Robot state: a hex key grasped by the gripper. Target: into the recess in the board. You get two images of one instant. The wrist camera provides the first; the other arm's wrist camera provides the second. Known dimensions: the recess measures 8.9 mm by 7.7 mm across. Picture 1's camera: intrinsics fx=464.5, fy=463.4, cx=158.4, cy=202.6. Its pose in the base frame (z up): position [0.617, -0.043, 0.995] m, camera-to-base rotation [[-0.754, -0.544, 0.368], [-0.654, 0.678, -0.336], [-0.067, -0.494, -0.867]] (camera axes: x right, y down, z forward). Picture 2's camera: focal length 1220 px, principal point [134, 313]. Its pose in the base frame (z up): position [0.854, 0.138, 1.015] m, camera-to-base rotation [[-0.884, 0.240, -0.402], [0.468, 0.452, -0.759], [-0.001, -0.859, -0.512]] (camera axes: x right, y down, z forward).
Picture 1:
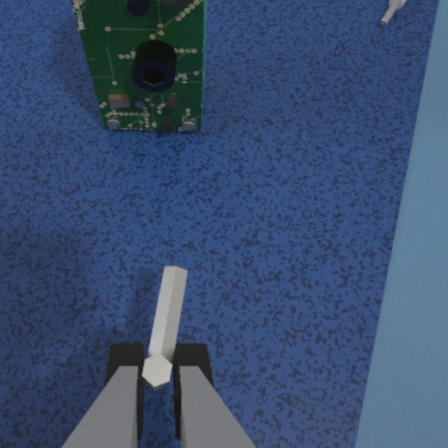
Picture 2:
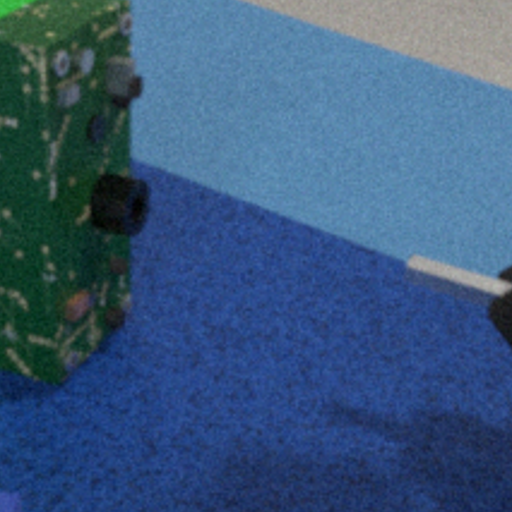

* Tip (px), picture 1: [176, 269]
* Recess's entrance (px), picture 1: [153, 77]
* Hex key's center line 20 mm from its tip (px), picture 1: [164, 332]
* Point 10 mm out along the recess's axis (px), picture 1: [150, 97]
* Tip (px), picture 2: [408, 267]
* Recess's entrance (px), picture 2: [137, 208]
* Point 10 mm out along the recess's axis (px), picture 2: [169, 215]
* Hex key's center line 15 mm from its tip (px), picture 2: [462, 284]
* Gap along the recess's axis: 74 mm
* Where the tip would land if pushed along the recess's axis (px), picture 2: [158, 213]
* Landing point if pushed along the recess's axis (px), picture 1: [190, 92]

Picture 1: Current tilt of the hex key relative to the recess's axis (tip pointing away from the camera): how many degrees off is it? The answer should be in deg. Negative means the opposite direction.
-3

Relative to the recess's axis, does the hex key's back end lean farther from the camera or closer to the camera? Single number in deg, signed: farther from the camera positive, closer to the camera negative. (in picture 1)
3

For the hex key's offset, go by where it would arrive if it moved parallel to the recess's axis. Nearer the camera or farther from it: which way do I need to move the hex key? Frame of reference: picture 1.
Nearer the camera.

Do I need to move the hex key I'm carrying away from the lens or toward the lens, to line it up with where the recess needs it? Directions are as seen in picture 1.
I need to move it toward the lens.

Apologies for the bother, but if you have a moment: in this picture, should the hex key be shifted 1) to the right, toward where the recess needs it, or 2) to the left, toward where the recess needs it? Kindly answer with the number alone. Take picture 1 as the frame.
2

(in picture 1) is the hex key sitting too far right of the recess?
yes

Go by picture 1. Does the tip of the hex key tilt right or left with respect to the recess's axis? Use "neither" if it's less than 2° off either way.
Right

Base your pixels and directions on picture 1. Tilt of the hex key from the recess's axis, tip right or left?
Right
